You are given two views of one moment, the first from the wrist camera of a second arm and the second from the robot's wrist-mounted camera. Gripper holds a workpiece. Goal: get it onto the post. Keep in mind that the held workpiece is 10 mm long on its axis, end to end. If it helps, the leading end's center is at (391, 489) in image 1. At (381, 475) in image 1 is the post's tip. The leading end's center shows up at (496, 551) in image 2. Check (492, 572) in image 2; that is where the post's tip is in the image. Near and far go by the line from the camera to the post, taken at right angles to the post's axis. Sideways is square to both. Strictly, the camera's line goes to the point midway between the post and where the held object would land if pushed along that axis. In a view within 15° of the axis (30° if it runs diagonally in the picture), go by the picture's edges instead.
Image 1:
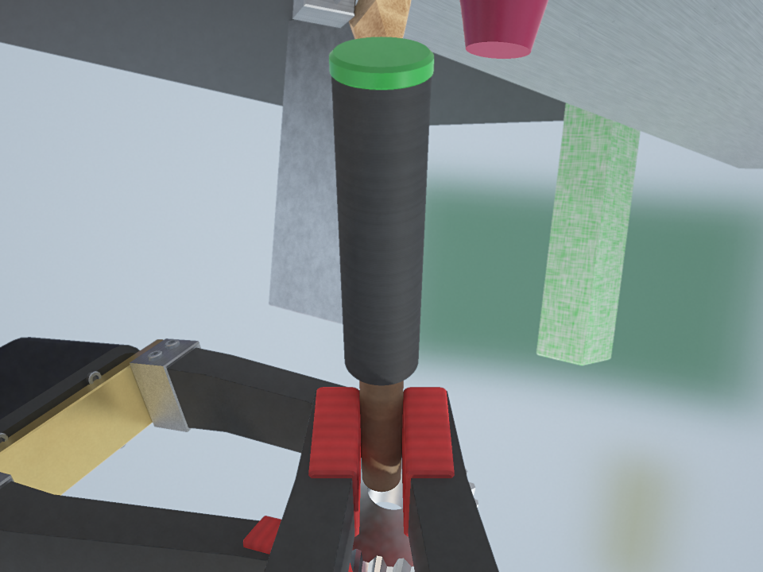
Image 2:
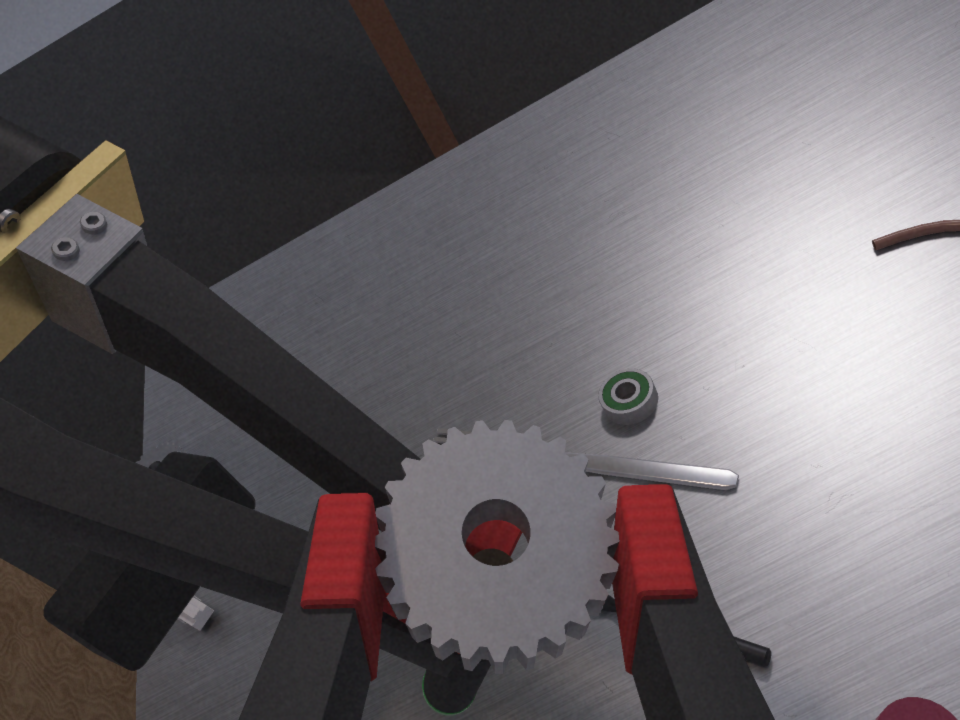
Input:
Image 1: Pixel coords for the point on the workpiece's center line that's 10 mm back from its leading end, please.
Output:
(386, 520)

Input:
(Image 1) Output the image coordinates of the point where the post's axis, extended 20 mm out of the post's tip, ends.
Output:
(381, 528)

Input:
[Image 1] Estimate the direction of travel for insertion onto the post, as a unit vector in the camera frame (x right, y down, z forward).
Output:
[0.00, -0.80, -0.60]

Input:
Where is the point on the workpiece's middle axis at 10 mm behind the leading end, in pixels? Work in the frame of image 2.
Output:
(496, 532)

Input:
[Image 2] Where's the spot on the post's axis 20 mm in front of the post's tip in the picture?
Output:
(508, 528)

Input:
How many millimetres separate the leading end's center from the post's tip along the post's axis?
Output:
4.0 mm

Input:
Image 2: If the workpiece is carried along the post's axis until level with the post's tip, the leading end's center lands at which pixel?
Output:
(493, 559)

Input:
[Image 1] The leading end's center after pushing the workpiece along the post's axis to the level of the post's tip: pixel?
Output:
(391, 478)

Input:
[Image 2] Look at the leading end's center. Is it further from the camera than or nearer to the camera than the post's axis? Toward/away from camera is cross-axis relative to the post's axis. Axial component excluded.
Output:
further

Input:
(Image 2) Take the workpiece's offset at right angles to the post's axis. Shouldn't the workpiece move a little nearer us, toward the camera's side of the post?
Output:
Yes

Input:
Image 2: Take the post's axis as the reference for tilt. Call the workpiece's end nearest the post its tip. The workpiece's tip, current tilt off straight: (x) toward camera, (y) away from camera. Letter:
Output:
y
